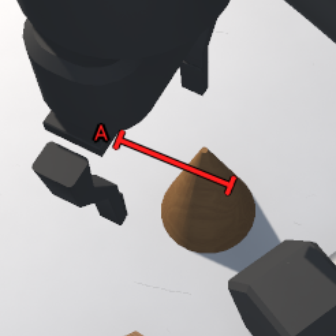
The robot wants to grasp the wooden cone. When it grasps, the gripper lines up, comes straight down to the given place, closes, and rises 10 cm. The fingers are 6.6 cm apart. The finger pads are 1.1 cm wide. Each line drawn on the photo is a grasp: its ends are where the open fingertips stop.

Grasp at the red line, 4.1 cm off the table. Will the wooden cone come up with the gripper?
Yes.
